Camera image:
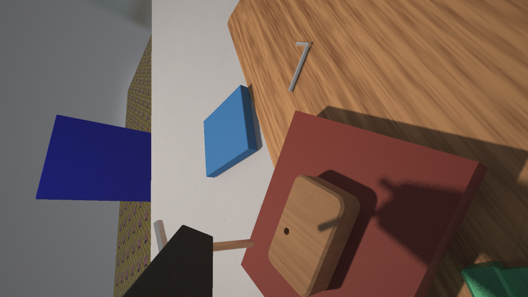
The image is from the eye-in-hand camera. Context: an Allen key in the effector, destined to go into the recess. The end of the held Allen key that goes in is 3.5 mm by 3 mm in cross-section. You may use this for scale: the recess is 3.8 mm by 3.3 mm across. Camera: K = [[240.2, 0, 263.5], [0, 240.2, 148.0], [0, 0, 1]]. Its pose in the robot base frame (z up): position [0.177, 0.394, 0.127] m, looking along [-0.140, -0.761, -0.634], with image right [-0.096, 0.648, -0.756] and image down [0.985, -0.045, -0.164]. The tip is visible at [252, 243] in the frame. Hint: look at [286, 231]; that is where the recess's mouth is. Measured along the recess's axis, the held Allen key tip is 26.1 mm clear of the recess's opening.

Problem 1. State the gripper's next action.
Turn the Allen key 15° anticlockwise, as seen from its back end. Move the Allen key 4 mm toward the top of the picture and 5 mm further from the camera. Then slide it straight in.
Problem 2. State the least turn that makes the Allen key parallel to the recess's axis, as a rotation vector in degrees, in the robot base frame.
[0, 0, 0]
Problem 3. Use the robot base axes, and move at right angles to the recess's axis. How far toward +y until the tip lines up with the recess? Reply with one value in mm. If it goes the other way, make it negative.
-5
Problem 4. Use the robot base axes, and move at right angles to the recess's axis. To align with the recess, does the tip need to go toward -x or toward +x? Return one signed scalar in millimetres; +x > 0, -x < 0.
-2
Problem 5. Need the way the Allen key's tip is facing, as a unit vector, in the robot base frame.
[0.00, 0.00, -1.00]
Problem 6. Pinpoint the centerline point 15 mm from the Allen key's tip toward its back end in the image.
[221, 246]
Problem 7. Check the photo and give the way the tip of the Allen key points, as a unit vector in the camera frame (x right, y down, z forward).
[0.76, 0.16, 0.63]
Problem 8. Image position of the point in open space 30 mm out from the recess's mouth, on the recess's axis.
[237, 235]
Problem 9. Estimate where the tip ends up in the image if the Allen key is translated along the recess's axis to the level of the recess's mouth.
[294, 238]
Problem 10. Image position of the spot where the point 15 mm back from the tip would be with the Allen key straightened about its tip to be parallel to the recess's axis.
[221, 246]
